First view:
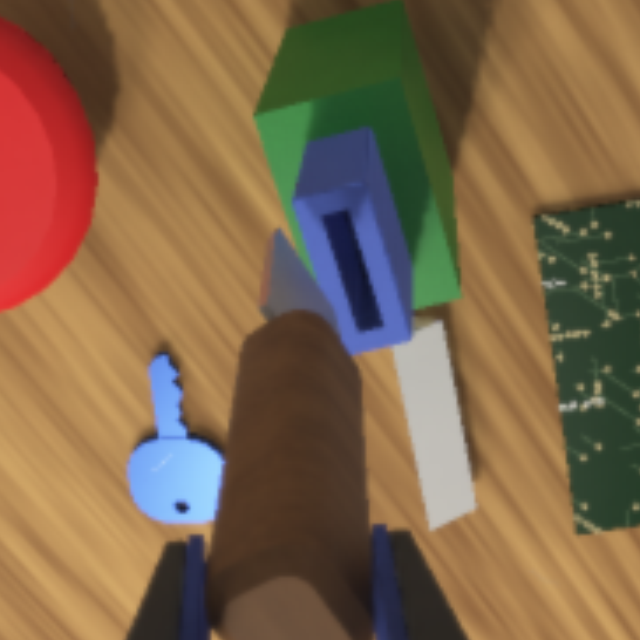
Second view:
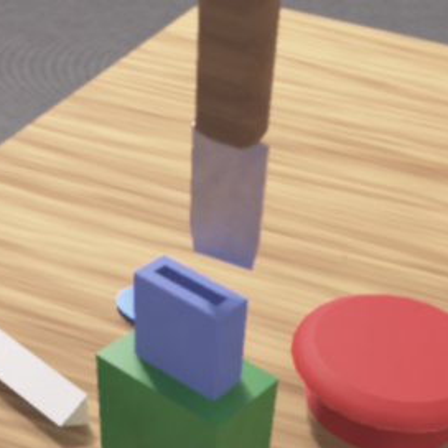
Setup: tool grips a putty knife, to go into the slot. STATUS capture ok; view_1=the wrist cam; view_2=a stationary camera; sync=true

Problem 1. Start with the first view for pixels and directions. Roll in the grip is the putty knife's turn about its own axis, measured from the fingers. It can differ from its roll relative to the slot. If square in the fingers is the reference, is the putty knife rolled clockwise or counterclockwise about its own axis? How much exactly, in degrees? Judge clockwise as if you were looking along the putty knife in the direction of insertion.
counterclockwise, 29.8°
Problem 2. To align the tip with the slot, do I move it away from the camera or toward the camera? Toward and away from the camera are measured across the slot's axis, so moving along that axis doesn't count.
away
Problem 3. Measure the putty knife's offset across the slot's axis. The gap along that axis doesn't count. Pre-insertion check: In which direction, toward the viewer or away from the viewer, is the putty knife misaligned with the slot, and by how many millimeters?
Toward the viewer, 3 mm
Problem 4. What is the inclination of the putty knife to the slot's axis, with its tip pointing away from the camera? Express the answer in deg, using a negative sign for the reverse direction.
5.5
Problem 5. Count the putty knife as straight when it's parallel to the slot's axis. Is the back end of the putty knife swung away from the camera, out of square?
No
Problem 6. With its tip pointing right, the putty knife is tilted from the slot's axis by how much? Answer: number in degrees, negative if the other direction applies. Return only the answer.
-3.0
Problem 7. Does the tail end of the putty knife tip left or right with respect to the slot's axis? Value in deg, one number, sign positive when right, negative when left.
3.0
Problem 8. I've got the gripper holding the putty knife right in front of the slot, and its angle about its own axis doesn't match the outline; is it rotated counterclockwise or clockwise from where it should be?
It's rotated 15.6° counterclockwise from where it should be.
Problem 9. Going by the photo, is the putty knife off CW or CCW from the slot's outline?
It's off 15.6° CCW.
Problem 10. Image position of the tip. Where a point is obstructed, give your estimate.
(305, 269)
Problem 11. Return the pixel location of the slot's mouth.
(353, 272)
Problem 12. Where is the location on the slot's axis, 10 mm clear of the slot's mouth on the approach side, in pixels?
(350, 299)
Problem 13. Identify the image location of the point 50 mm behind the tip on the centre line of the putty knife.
(298, 413)
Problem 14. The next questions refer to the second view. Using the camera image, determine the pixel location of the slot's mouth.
(190, 284)
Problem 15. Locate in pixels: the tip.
(223, 260)
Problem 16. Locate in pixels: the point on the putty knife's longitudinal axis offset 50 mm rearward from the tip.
(235, 70)
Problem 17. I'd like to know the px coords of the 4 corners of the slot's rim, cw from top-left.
(153, 271), (165, 264), (228, 298), (217, 306)
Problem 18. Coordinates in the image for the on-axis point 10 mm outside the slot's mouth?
(191, 251)
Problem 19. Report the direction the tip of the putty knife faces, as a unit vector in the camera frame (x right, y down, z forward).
[-0.11, 0.66, 0.74]
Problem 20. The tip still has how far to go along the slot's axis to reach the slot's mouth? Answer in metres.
0.007 m
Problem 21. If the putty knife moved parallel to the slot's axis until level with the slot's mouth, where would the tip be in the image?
(221, 284)
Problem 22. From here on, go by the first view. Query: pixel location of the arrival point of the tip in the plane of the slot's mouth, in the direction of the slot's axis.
(308, 250)
